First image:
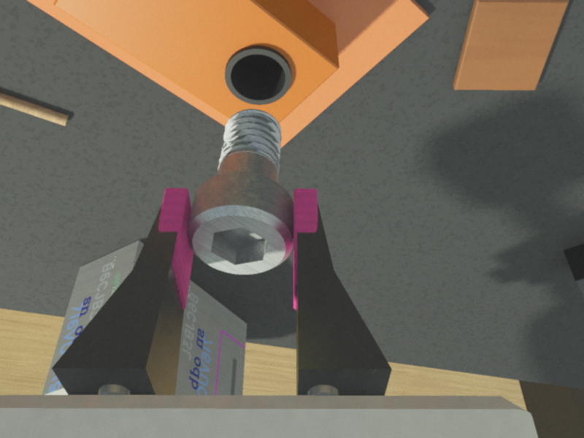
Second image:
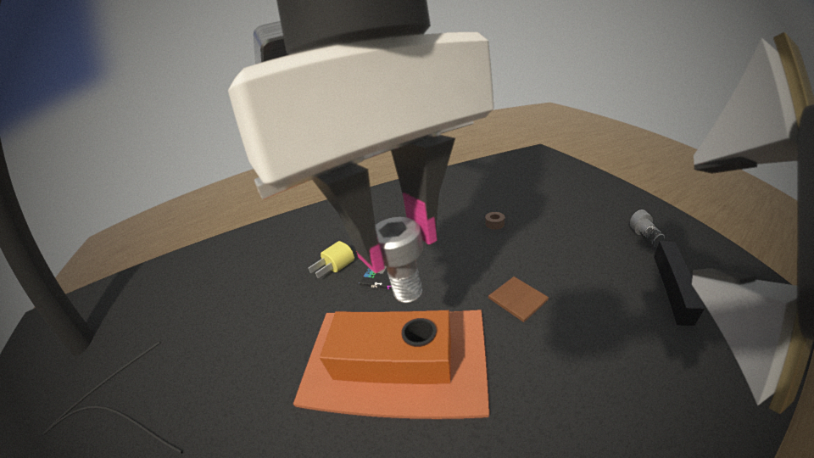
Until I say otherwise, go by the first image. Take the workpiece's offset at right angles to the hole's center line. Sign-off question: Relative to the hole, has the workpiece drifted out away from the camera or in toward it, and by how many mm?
In toward the camera, 4 mm

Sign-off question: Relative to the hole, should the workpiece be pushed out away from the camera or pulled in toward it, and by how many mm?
Out away from the camera, 4 mm

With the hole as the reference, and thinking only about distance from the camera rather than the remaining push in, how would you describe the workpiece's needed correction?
Further from the camera

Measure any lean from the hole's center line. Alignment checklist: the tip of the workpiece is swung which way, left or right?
right

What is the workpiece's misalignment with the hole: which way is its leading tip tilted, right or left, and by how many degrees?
Right, 2.1 degrees

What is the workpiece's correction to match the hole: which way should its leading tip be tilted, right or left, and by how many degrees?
Left, 2.1 degrees
